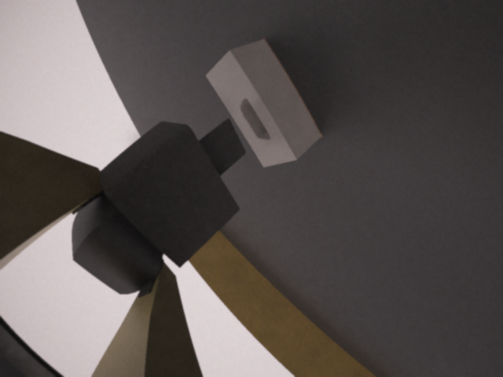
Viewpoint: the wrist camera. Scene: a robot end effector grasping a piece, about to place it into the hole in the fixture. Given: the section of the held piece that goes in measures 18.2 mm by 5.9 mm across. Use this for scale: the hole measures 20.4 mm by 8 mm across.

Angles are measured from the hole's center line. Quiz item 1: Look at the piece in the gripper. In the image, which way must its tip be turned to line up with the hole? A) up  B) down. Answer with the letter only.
B

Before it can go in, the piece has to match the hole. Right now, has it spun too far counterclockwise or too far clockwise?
clockwise

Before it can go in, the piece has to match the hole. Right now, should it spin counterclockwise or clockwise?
counterclockwise

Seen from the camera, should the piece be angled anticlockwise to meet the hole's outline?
Yes

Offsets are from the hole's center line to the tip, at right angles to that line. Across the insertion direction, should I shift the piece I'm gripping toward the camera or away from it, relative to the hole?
I should shift it toward the camera.

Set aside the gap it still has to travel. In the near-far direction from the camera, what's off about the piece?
It's too far from the camera.

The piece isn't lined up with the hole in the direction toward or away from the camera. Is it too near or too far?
Too far

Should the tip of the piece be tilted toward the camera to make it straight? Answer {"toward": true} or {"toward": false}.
{"toward": false}

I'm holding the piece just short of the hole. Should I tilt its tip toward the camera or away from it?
Away from the camera.
